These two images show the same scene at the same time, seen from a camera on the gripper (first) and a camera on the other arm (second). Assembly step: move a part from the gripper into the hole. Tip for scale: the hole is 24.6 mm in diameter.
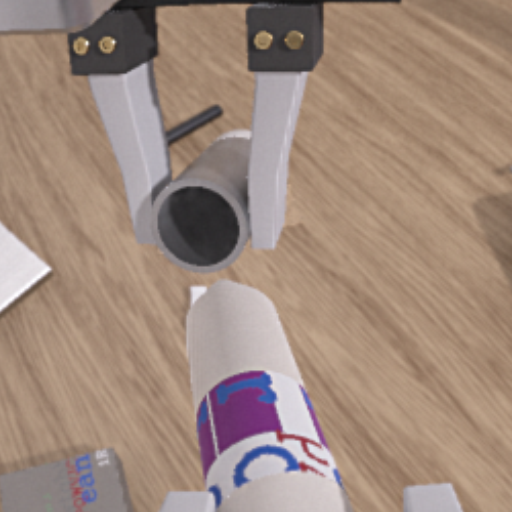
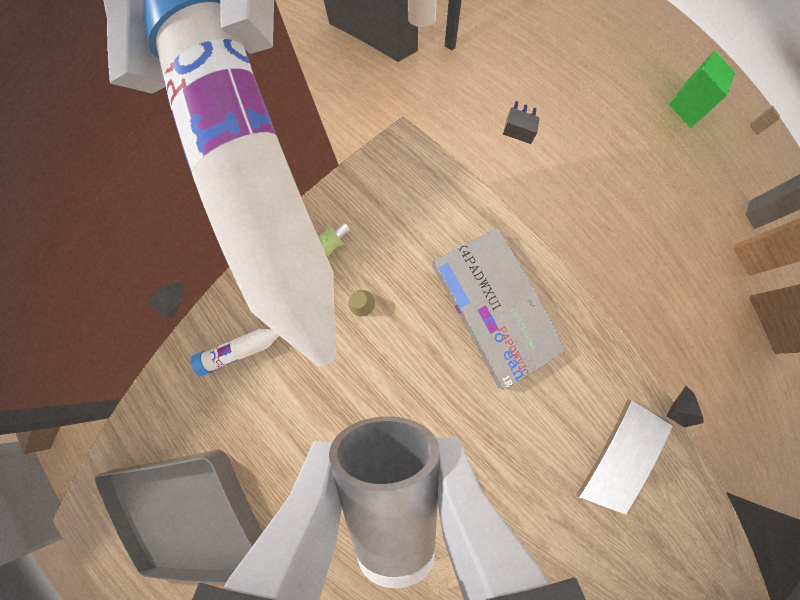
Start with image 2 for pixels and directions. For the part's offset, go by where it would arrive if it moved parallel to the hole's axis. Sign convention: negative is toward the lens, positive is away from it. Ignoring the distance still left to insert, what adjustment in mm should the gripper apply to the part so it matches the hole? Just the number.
-9.5

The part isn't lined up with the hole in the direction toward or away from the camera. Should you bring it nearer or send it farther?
Nearer

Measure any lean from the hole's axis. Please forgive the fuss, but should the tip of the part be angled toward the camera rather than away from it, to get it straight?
No

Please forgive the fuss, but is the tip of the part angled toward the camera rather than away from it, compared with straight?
Yes

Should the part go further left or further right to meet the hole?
right

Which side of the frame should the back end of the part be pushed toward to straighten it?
Right
